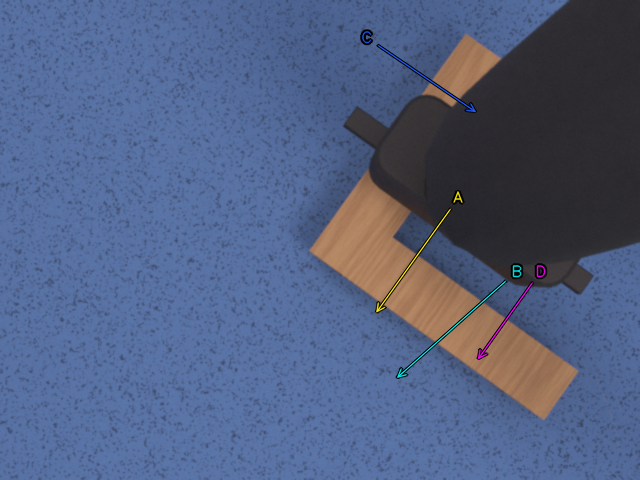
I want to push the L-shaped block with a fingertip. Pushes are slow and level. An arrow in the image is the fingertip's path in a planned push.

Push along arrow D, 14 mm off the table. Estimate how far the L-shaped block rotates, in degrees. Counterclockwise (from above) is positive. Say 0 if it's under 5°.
-19
